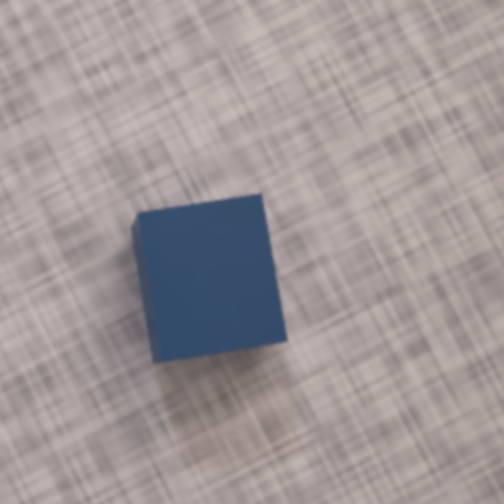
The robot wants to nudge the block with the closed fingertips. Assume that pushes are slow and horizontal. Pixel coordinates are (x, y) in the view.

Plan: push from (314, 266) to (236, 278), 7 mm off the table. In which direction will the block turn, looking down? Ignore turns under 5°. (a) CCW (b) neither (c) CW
b

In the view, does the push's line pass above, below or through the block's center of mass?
Through it

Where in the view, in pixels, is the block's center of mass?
(205, 282)

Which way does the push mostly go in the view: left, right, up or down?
left
